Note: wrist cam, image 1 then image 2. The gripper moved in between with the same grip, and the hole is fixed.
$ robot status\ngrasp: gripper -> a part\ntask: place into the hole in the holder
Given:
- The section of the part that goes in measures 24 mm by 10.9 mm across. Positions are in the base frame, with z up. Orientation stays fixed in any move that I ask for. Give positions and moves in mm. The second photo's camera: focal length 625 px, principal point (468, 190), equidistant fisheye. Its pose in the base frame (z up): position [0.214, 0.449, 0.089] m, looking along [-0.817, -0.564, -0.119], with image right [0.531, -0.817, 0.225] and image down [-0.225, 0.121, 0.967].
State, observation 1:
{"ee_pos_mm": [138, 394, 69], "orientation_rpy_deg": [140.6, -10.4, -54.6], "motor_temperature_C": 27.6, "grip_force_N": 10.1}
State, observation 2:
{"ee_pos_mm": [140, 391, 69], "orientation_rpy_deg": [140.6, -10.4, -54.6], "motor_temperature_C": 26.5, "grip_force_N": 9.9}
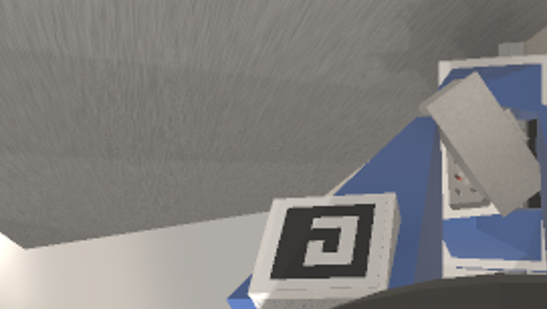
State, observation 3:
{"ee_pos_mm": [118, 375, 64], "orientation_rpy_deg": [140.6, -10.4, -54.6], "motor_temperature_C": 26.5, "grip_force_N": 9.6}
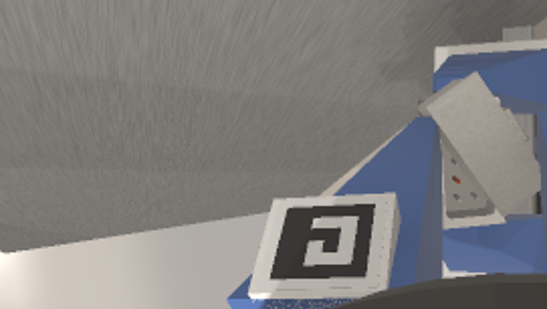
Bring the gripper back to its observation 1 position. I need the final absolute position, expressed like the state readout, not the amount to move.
[138, 394, 69]
